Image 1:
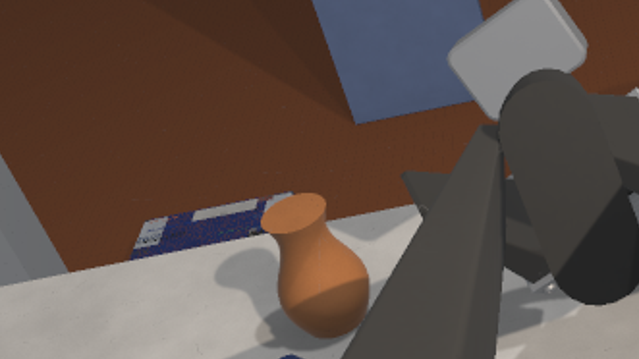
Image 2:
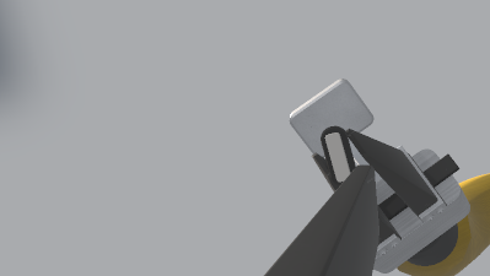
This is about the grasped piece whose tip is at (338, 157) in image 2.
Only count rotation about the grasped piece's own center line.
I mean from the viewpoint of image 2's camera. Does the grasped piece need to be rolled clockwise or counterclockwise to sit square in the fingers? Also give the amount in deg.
counterclockwise, 22°
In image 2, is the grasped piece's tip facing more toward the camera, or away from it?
toward
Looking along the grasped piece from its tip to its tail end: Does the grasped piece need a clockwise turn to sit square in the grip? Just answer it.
no
